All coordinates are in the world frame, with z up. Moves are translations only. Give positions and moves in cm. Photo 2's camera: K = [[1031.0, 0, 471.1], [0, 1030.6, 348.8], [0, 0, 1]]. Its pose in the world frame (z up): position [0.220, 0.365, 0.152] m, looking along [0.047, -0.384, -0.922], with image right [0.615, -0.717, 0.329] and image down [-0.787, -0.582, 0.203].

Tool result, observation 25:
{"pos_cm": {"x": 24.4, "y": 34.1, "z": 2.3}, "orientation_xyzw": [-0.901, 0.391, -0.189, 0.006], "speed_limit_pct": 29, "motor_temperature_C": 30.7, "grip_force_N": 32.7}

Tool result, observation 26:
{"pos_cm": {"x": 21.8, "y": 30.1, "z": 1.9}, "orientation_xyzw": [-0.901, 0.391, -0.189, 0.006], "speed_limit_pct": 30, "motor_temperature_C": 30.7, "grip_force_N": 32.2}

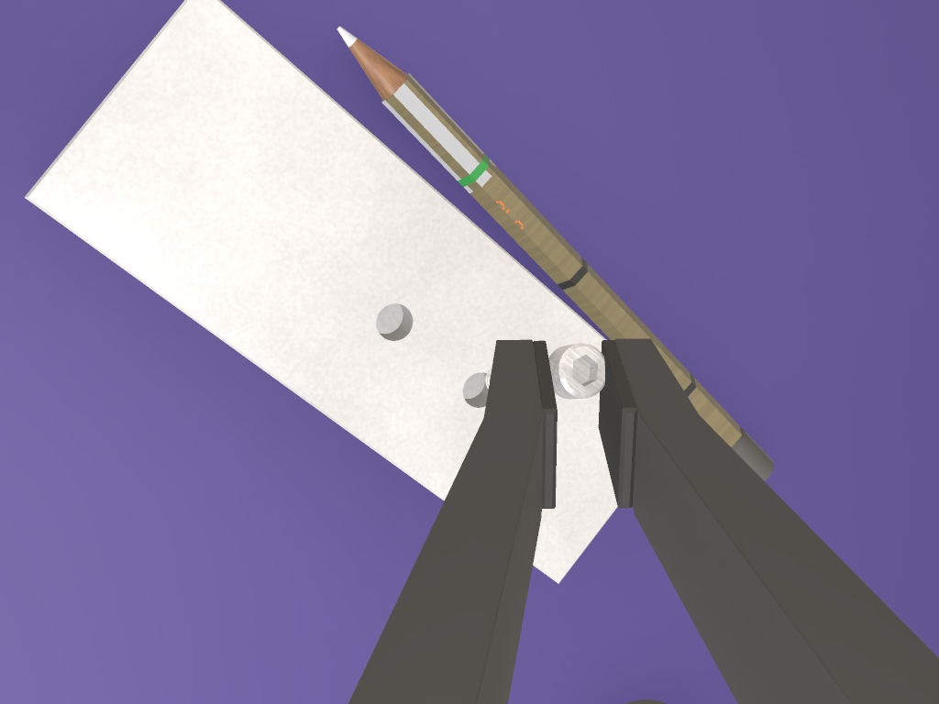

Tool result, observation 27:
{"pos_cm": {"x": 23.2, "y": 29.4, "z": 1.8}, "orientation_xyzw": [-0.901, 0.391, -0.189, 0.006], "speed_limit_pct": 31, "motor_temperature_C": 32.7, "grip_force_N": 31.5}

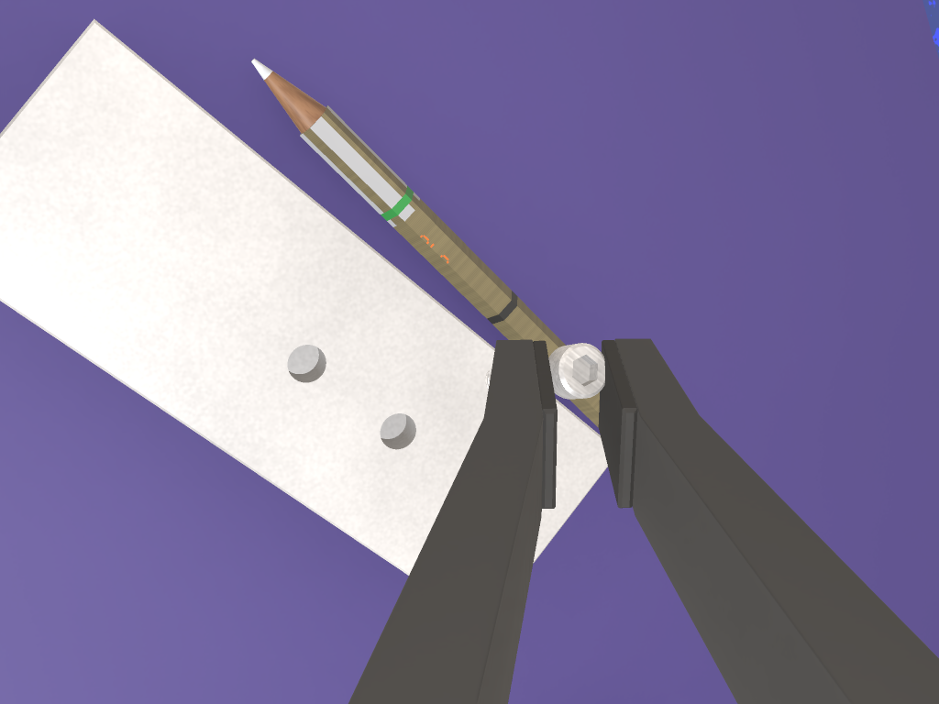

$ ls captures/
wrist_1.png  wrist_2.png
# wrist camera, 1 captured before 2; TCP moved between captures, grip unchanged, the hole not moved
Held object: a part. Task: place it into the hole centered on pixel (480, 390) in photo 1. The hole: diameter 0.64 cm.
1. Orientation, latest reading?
[-0.901, 0.391, -0.189, 0.006]

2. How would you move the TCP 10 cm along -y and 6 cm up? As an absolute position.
{"x": 23.2, "y": 19.4, "z": 7.8}
